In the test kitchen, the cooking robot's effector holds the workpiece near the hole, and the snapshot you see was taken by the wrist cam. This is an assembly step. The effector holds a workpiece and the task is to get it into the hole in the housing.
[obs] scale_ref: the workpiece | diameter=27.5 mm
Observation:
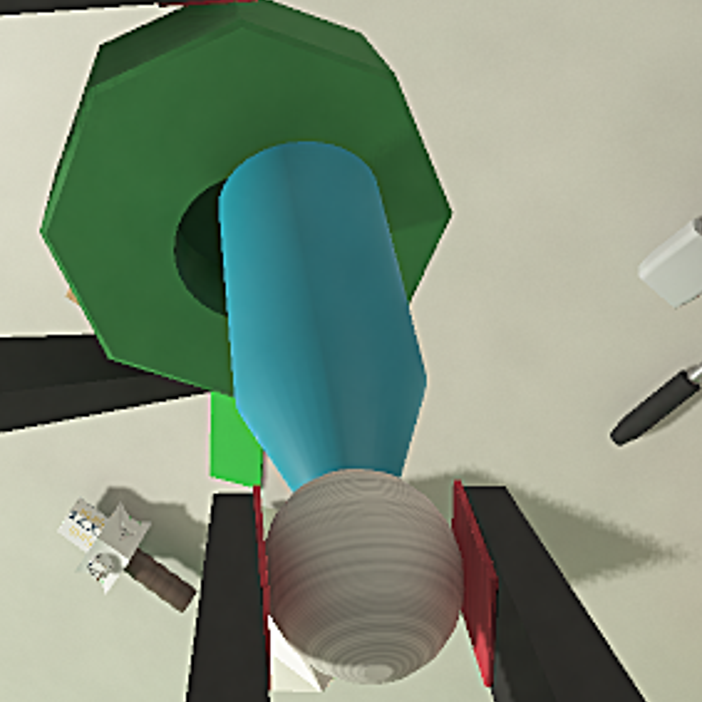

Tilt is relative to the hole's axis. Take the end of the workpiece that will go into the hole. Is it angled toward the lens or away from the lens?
Toward the lens
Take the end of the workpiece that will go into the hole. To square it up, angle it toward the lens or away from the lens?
Away from the lens
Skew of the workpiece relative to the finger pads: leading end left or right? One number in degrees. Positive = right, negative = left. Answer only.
-1.6
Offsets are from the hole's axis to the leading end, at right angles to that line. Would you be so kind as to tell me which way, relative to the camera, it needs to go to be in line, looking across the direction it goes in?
Away from the camera
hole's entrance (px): [254, 248]
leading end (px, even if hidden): [298, 201]
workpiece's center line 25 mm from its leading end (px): [316, 310]
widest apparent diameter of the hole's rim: 160 px
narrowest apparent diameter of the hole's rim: 146 px
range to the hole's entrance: 19.7 cm
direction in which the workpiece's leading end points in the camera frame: [-0.02, -0.63, 0.78]
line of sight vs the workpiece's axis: 42.6°
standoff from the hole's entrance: 5.7 mm
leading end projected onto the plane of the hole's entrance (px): [294, 190]
